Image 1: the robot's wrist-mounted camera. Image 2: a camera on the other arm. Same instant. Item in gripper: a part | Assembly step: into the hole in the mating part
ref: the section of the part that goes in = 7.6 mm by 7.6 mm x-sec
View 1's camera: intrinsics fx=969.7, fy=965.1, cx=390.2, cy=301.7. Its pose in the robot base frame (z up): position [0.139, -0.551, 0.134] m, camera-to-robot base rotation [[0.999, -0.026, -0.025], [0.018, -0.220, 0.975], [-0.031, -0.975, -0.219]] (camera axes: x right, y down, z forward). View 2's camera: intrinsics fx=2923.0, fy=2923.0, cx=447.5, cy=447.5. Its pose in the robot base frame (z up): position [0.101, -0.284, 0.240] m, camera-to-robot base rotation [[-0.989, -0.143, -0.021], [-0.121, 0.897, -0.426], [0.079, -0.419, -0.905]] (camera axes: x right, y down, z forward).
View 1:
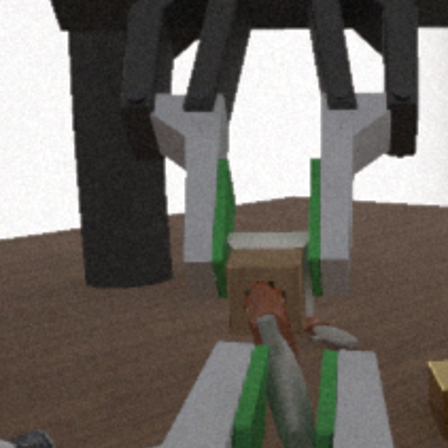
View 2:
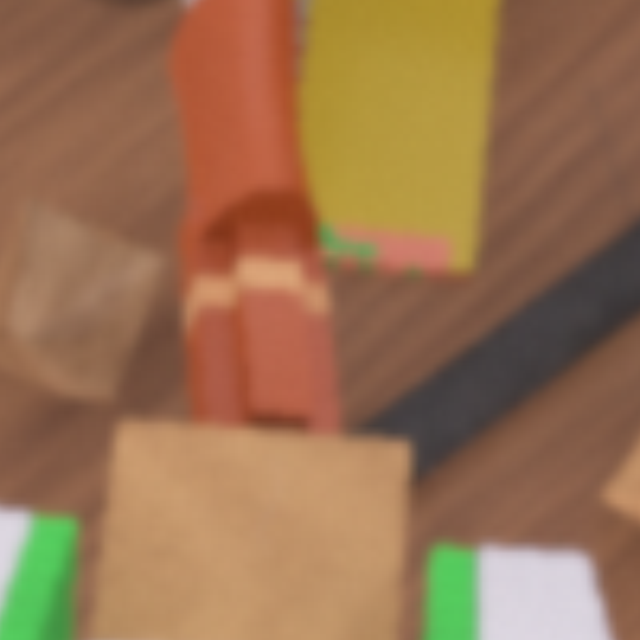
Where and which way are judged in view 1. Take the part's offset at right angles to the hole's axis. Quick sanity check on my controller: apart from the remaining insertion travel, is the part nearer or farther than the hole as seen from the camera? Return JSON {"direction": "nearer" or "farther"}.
{"direction": "nearer"}

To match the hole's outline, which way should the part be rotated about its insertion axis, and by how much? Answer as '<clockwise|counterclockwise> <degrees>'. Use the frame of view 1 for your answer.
clockwise 12.2

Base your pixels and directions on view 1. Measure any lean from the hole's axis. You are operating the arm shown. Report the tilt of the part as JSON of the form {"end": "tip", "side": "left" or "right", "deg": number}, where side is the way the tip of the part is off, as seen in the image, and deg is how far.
{"end": "tip", "side": "left", "deg": 8.6}

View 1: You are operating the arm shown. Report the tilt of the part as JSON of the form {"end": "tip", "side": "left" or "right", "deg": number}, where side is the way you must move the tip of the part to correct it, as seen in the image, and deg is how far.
{"end": "tip", "side": "right", "deg": 8.6}

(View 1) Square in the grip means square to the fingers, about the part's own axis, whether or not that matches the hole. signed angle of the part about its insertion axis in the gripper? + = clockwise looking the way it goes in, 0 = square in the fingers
-17.7°

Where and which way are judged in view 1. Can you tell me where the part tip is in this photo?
(263, 298)

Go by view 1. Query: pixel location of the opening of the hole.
(265, 300)

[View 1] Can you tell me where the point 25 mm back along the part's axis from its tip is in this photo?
(274, 340)

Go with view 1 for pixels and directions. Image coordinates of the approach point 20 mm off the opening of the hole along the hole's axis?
(257, 333)

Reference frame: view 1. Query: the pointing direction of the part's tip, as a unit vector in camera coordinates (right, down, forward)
[-0.20, -0.32, 0.93]

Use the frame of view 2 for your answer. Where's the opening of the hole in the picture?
(263, 499)

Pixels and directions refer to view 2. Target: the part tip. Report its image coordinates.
(267, 448)

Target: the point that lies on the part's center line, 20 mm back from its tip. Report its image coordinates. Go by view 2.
(243, 162)

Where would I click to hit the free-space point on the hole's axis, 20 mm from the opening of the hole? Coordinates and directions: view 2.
(291, 209)

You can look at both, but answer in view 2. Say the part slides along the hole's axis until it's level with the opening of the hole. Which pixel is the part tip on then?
(264, 487)

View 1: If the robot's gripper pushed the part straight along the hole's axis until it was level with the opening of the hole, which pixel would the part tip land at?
(264, 294)

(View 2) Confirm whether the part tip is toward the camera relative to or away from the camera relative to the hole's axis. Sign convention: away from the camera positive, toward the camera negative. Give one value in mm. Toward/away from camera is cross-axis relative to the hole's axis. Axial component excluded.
-1.3

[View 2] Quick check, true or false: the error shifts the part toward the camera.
True
